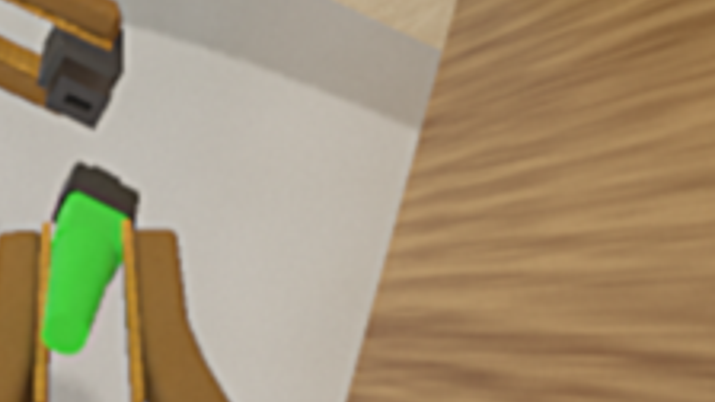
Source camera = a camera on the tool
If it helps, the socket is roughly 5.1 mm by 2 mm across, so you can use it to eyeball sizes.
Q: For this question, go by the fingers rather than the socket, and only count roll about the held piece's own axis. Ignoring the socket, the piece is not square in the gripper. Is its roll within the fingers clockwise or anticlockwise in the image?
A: Clockwise
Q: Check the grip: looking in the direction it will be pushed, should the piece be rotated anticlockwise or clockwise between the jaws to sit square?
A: It should be rotated anticlockwise between the jaws.
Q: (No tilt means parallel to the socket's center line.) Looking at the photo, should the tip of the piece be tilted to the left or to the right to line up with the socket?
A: To the left.
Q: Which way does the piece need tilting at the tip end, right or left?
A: Left
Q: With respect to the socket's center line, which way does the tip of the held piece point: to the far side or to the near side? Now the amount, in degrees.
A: Far side, 9°
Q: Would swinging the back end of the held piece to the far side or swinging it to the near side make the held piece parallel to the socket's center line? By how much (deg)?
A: Far side, 9°
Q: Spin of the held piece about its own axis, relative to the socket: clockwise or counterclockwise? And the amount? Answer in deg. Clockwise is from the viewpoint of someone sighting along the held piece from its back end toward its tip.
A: Unclear from this view: probably between 25° clockwise and 5° counterclockwise. I'd look again from closer, or from another side.
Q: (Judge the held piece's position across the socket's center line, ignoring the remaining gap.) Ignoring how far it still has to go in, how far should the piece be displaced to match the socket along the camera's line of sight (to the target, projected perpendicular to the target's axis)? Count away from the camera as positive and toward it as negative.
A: +1.8 mm
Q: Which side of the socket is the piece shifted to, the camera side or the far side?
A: The camera side, 1.8 mm.
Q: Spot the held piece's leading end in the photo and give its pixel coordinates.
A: (105, 175)
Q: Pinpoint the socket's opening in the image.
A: (78, 103)
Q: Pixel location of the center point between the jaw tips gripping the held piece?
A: (87, 247)
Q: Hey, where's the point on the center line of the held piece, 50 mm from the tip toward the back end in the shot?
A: (66, 330)
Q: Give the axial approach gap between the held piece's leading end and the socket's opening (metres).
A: 0.0279 m
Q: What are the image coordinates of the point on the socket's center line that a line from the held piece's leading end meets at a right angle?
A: (71, 184)
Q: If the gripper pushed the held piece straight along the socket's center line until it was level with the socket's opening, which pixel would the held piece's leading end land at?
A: (107, 95)
